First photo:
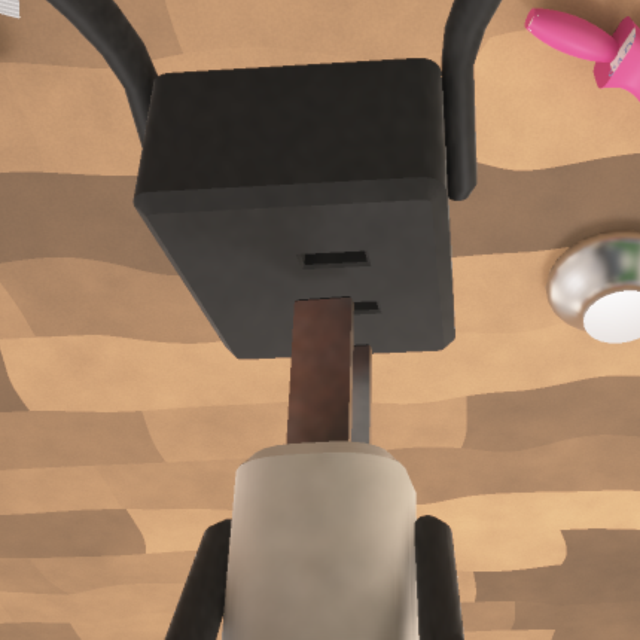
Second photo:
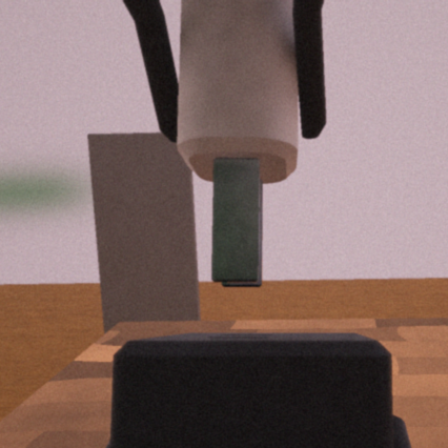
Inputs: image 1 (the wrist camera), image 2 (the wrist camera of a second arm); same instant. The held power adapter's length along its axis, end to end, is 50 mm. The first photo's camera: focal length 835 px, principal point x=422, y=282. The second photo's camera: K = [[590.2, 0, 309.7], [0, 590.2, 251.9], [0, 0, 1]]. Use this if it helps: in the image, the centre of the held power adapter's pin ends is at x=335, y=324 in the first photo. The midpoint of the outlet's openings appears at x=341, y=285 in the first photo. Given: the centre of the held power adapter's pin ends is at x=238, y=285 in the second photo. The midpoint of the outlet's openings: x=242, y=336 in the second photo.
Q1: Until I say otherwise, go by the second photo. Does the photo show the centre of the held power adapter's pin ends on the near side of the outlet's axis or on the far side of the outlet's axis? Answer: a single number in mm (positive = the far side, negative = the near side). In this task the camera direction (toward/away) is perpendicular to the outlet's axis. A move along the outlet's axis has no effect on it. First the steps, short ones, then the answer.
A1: The second photo: tip at x=238, y=285, outlet at x=242, y=336
The first photo: tip at x=335, y=324, outlet at x=341, y=285
Let g be the gap along the axis, d the offset away from the second photo's camera, and s the offset to the right in the second photo
s ≈ -0.6 mm
In the second photo it looks 7.4 mm out along the axis: 1.0 g + 0.03 d = 7.4
In the first photo it looks 4.5 mm out along the axis: 0.88 g + 0.46 d + 0.13 s = 4.5
Solving: g = 7.5 mm, d = -4.5 mm
So: -4.5
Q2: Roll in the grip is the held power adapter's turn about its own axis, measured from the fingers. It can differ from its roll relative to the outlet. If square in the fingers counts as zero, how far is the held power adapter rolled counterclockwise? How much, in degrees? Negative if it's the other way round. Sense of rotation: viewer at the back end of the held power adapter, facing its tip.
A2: 7
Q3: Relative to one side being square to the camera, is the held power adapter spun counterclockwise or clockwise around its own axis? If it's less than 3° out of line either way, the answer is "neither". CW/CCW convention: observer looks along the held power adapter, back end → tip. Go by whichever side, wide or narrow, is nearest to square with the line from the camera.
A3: clockwise
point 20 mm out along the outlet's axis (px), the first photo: x=337, y=440
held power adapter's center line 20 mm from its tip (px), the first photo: x=330, y=496
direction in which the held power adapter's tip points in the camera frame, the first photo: [-0.02, -0.88, 0.48]
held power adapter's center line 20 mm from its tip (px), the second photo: x=240, y=151
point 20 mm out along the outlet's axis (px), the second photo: x=244, y=206
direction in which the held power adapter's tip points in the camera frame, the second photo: [0.00, 0.99, -0.11]
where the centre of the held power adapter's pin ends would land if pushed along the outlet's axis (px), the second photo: x=238, y=337
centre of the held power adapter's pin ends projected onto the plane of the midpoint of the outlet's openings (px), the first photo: x=337, y=268
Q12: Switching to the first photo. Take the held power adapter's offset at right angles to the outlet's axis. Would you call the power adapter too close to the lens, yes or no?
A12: Yes
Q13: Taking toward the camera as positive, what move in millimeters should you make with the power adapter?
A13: -4.4 mm
